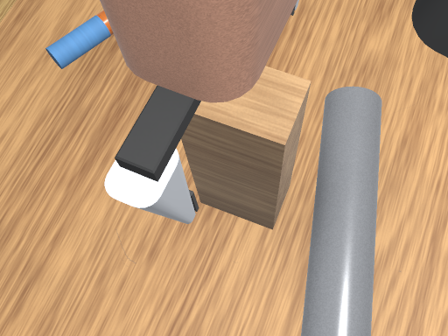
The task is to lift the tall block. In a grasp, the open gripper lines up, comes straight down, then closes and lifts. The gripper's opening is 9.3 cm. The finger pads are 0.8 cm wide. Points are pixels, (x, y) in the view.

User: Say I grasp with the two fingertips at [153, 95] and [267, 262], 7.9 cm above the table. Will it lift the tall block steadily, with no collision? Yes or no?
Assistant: No
